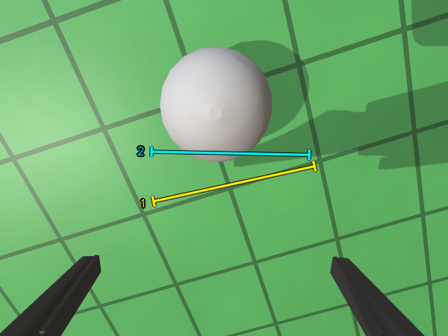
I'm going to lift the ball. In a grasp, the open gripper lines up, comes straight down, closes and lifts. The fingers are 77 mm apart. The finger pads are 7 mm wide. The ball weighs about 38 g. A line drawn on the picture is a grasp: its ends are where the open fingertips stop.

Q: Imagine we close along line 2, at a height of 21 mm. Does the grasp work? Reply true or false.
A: false
